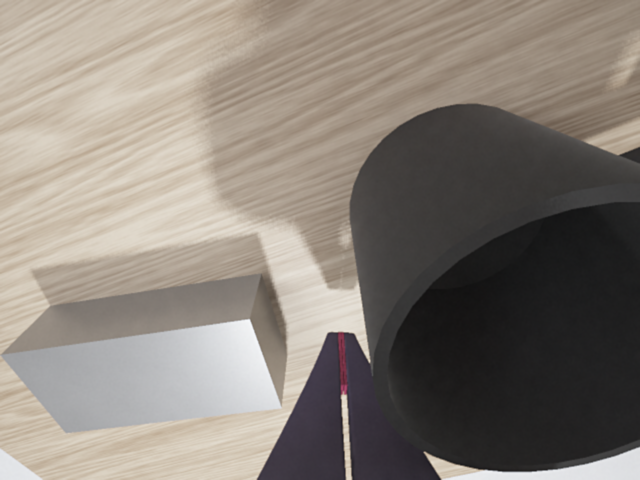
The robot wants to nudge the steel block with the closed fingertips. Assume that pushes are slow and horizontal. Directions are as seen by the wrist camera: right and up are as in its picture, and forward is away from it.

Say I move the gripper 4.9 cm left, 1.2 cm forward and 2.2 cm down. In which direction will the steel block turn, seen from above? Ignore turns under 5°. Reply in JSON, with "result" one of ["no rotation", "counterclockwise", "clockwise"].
{"result": "clockwise"}

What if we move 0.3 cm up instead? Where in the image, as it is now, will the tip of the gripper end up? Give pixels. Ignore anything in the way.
(340, 328)

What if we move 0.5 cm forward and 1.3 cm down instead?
(339, 360)
